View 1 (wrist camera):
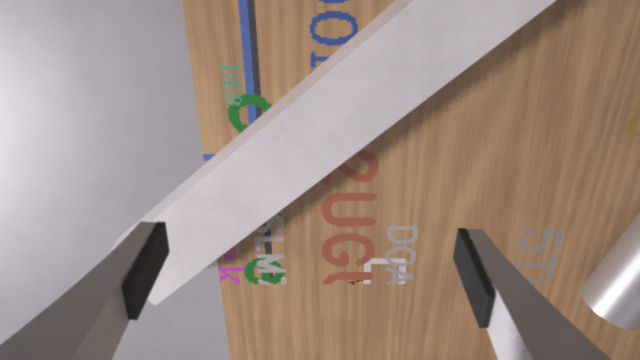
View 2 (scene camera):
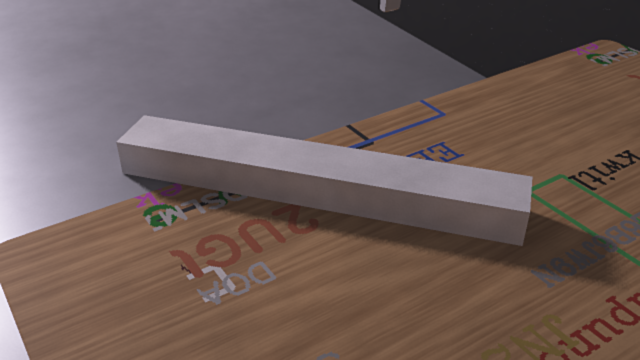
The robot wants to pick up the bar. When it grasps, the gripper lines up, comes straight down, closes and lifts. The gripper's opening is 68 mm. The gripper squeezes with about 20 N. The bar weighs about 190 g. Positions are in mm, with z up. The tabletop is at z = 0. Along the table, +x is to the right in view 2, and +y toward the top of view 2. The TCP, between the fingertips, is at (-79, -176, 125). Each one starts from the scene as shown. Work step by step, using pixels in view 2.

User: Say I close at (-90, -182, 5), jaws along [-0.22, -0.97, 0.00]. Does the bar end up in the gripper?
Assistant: Open fingertips: (311, 216) and (335, 154)
Their height above the table: 5 mm
Way in: clear.
The fingers overlap it by 19 mm from their tips.
Width at the pads: 35 mm
Once gripped, the pads press on it head-on.
Weight: about 190 g
Center of mass: (316, 174), 4 mm horizontally from the middle of where it's gripped
The pads can hold that.
Answer: Yes.

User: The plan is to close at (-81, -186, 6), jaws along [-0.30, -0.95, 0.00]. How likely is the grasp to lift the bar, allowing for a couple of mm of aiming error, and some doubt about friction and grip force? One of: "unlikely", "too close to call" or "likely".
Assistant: Open fingertips: (321, 217) and (353, 156)
Their height above the table: 6 mm
Way in: clear.
The fingers overlap it by 17 mm from their tips.
Width at the pads: 34 mm
Once gripped, the pads press on it head-on.
Weight: about 190 g
Center of mass: (316, 174), 14 mm horizontally from the middle of where it's gripped
The pads can hold that.
Answer: likely

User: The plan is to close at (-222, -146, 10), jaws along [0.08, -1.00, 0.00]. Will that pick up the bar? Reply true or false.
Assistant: Open fingertips: (129, 119) and (113, 174)
Their height above the table: 10 mm
Way in: clear.
The fingers overlap it by 14 mm from their tips.
They only catch its edge, so the first finger pushes it aside.
Answer: false

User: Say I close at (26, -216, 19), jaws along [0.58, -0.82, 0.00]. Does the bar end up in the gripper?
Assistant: Open fingertips: (485, 170) and (580, 229)
Their height above the table: 19 mm
Way in: clear.
The fingers overlap it by 5 mm from their tips.
They only catch its edge, so the first finger pushes it aside.
Answer: No.
